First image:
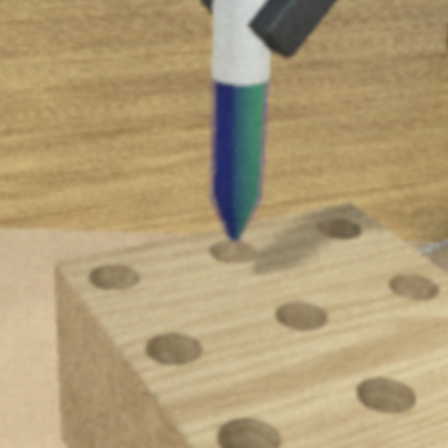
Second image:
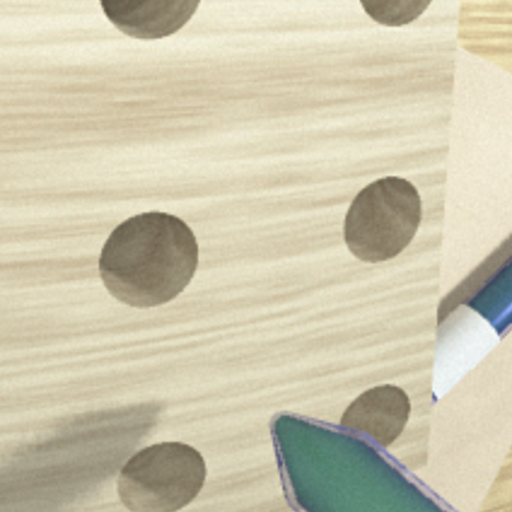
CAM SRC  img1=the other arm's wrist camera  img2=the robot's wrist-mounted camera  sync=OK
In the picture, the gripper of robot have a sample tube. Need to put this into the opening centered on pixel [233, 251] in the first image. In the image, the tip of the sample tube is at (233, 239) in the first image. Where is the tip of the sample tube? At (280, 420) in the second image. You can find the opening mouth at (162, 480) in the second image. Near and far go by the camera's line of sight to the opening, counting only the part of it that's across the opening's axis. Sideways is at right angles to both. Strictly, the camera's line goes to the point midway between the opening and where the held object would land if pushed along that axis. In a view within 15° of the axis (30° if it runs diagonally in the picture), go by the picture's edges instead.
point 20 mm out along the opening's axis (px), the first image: (237, 193)
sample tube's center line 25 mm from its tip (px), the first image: (237, 156)
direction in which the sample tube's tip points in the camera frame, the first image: [-0.03, 0.86, 0.50]
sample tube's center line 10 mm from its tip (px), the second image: (319, 460)
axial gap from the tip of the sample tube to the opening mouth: 16.4 mm
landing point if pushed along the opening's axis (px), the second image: (225, 365)
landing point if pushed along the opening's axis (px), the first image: (230, 289)

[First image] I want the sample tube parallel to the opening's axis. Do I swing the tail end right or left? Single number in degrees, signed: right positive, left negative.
2

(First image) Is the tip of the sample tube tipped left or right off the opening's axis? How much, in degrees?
2° right

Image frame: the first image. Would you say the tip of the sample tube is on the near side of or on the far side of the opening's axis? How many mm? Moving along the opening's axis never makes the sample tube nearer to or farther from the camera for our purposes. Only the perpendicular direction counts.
22.6 mm to the near side

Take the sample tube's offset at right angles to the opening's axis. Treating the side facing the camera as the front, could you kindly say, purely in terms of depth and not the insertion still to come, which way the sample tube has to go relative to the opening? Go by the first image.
Toward the back

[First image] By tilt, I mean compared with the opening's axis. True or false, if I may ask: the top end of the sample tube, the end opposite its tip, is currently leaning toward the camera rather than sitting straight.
False

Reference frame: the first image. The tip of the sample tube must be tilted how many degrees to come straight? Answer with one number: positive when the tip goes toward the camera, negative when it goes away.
-2°
